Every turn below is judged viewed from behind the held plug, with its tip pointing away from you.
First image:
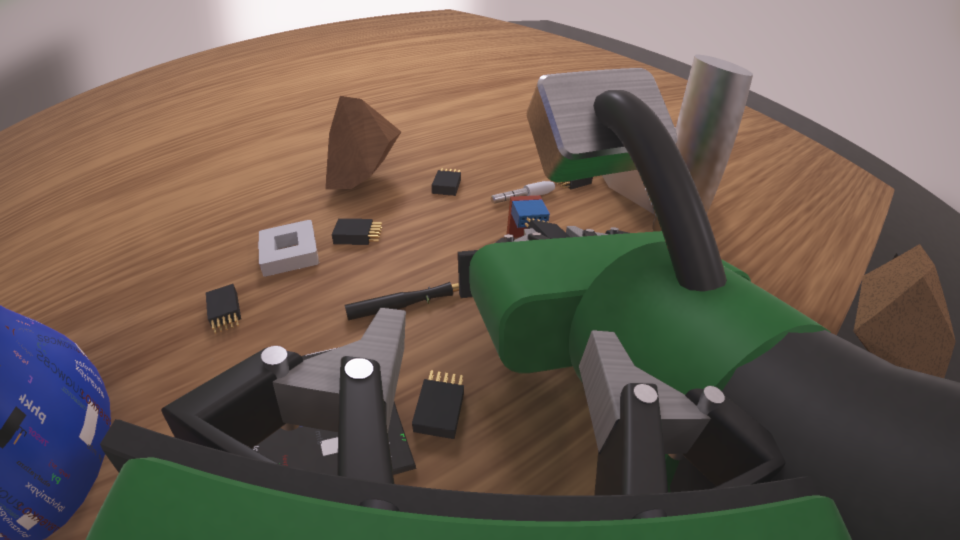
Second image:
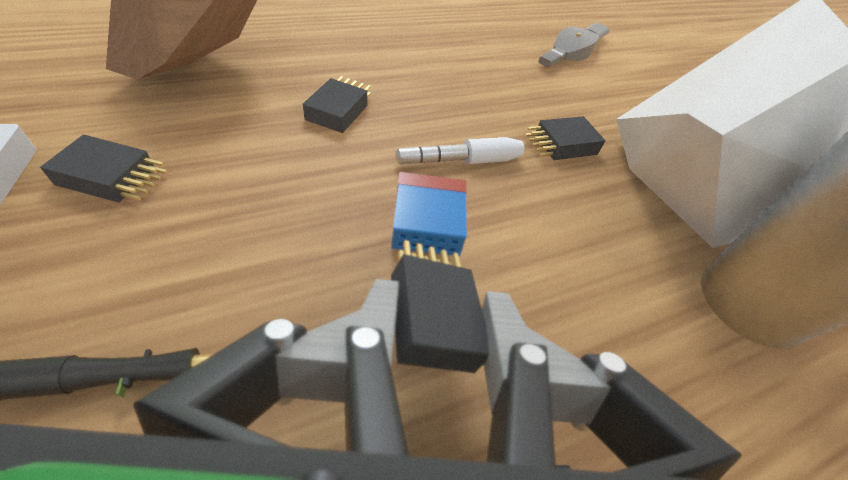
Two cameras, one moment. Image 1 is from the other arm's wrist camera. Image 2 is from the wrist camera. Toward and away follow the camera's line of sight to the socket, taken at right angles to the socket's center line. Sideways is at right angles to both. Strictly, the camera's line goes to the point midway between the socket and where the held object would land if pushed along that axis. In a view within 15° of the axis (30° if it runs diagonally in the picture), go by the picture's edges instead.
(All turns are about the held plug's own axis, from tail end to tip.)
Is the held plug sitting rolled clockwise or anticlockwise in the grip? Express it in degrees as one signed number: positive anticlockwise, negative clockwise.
-17
